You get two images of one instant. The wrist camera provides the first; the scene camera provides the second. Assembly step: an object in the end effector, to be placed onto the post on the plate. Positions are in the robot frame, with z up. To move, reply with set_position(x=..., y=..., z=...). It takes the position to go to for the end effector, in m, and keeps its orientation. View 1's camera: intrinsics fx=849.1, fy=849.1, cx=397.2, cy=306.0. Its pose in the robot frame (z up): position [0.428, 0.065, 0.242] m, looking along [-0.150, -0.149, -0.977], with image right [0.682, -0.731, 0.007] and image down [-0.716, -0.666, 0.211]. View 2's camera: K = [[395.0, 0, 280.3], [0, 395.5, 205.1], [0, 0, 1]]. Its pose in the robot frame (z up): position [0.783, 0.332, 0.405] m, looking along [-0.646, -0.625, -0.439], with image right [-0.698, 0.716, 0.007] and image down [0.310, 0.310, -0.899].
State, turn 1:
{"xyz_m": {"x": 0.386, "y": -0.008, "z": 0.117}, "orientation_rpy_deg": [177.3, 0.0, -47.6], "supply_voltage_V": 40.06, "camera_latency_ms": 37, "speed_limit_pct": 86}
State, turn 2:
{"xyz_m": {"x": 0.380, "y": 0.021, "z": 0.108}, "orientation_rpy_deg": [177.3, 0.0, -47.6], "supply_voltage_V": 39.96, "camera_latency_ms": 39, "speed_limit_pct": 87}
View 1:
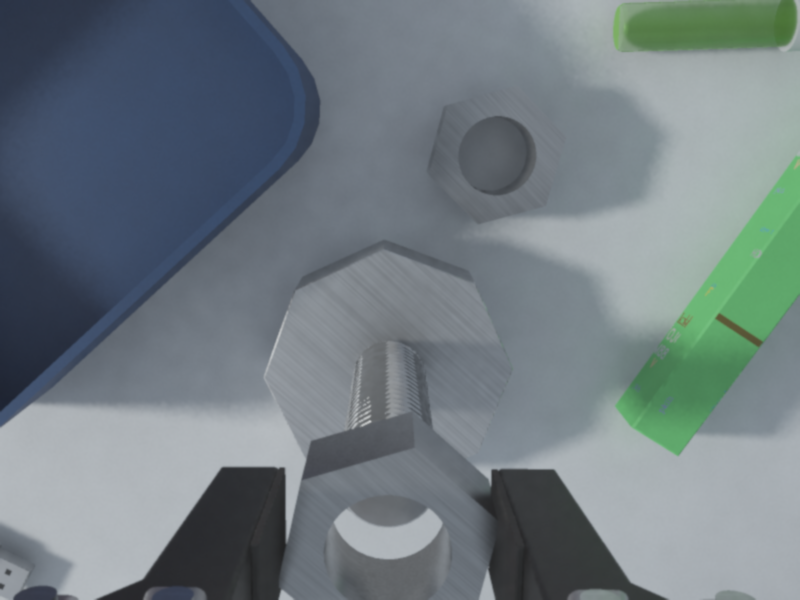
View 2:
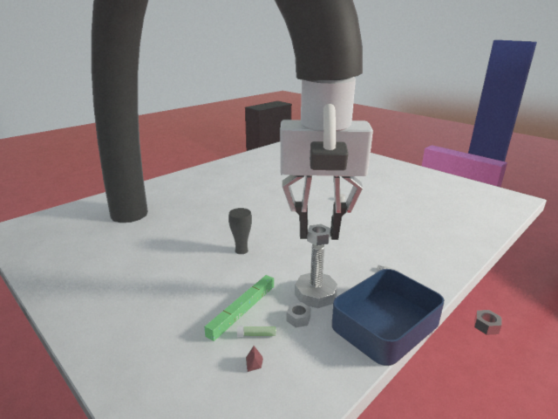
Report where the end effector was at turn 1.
{"x": 0.386, "y": -0.008, "z": 0.117}
